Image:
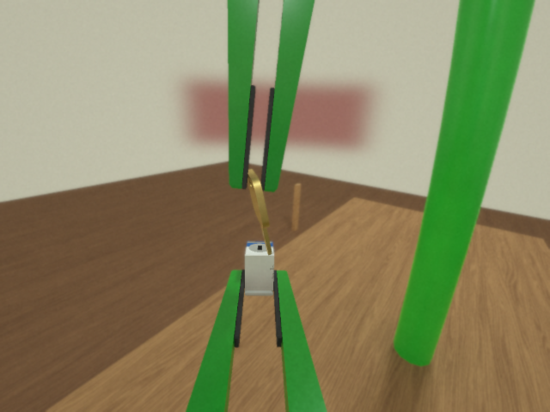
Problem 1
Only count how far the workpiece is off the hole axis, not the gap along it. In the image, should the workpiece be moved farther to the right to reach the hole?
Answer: No
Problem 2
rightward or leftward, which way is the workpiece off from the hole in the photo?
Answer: rightward
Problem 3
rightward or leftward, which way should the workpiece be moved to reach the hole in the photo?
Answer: leftward
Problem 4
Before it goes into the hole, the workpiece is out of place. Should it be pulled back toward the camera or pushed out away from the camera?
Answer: Pushed out
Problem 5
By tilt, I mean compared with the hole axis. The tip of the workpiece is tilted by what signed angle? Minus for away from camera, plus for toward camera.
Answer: -11°
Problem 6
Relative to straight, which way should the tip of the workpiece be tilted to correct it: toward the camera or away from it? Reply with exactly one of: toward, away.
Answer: toward
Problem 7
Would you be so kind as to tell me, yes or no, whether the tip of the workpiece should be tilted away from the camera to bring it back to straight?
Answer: No
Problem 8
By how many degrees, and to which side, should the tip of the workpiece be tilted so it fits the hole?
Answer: 12° to the left
